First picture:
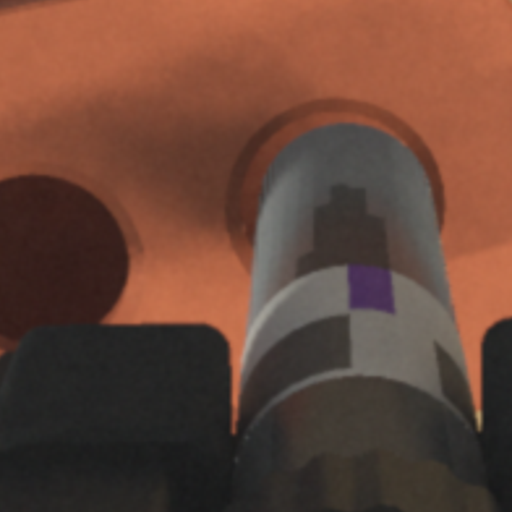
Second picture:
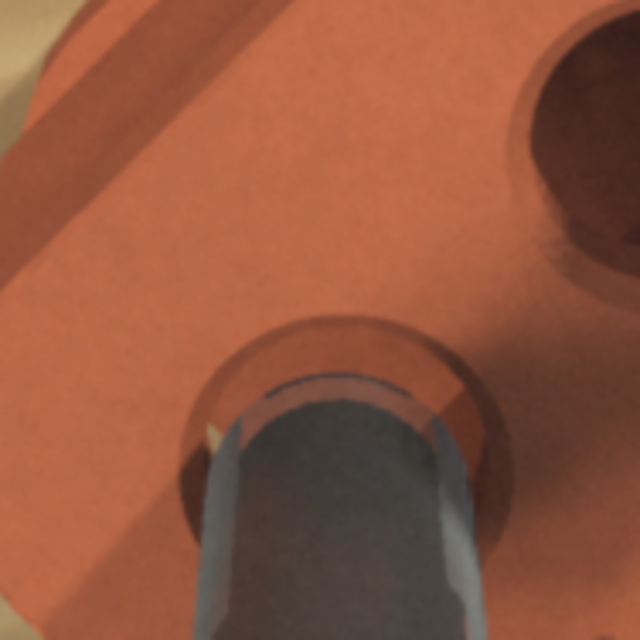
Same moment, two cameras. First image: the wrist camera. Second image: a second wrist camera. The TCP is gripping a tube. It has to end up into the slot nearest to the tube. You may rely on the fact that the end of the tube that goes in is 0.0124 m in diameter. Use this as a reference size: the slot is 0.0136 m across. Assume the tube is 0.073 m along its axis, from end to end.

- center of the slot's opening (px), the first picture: (335, 207)
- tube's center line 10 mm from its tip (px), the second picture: (339, 595)
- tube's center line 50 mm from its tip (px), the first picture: (358, 465)

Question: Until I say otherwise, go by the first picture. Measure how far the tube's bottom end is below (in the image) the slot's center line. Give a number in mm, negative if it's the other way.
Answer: 0
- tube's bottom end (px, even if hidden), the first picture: (345, 204)
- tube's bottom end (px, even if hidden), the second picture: (338, 494)
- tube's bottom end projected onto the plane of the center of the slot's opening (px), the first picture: (344, 202)

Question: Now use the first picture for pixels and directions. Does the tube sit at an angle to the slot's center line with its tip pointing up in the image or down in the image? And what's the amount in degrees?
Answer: up, 4°

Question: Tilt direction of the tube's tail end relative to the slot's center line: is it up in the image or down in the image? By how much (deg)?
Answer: down, 4°
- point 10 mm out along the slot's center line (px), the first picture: (345, 236)
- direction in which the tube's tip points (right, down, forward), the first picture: [0.00, -0.30, 0.95]
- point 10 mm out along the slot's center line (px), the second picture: (345, 592)
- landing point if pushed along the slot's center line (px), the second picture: (338, 487)
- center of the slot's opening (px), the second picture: (345, 473)

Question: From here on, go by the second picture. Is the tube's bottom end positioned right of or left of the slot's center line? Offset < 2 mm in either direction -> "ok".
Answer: ok
